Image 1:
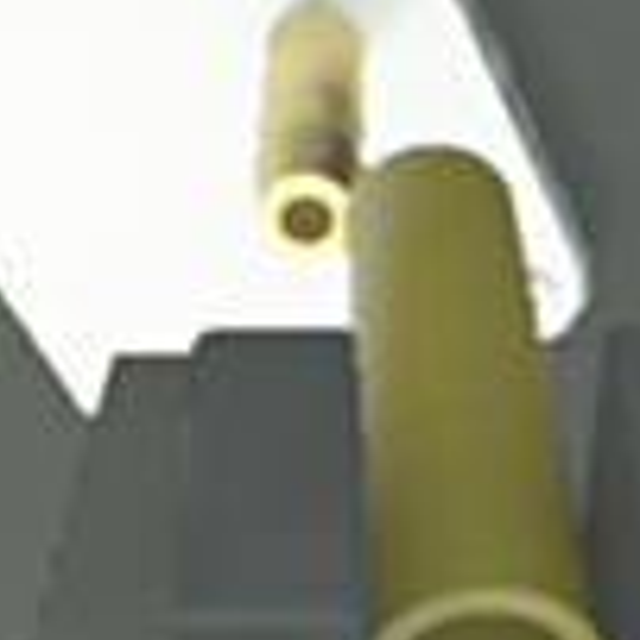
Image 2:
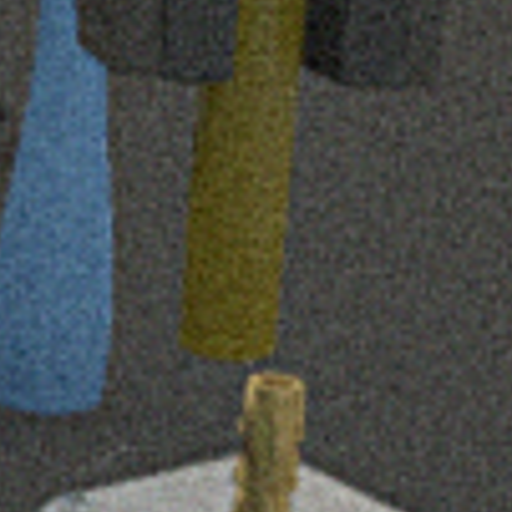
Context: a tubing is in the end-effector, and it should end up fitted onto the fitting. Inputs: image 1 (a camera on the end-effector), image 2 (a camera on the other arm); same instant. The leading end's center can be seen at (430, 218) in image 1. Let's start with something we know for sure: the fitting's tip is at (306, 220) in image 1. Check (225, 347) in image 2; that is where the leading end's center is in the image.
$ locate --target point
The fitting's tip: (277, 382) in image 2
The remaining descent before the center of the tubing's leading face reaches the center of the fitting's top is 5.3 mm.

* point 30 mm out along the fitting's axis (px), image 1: (291, 509)
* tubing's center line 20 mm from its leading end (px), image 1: (452, 407)
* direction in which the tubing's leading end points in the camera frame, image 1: [-0.03, -0.66, 0.75]
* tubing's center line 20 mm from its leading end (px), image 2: (240, 167)
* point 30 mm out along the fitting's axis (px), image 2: (309, 121)
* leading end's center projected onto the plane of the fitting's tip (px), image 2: (220, 392)
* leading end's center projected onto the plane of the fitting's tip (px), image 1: (428, 177)
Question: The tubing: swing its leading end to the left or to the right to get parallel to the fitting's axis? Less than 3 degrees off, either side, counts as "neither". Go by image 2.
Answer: neither
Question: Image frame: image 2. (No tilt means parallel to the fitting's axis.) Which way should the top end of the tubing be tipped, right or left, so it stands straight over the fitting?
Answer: It should be tipped right.
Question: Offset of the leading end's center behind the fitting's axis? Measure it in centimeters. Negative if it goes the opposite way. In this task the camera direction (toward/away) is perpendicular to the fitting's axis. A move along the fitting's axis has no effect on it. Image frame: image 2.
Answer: -0.55
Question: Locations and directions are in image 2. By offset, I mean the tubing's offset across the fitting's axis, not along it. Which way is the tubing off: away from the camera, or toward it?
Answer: toward
